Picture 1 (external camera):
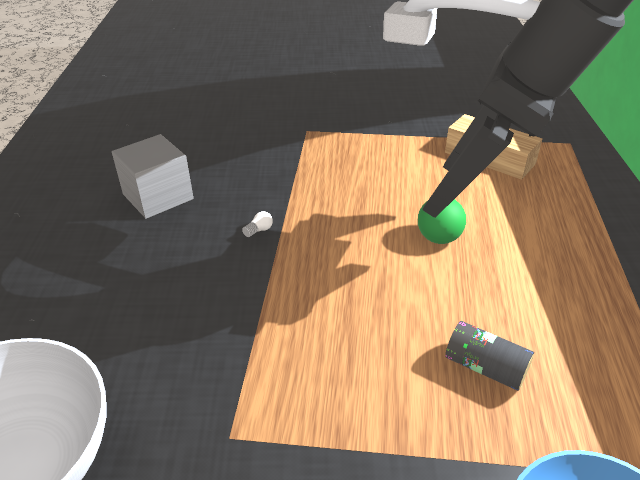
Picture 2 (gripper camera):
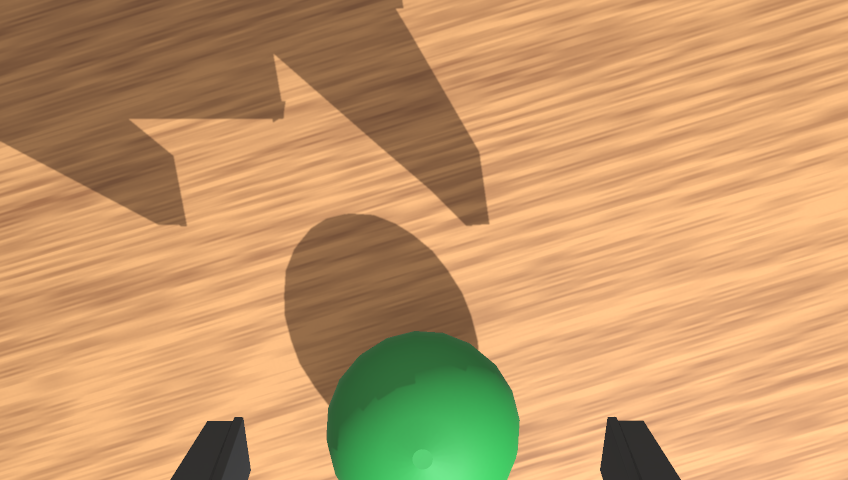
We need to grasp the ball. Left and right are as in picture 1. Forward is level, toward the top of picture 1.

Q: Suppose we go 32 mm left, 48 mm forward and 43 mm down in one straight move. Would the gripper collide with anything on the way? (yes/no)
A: no
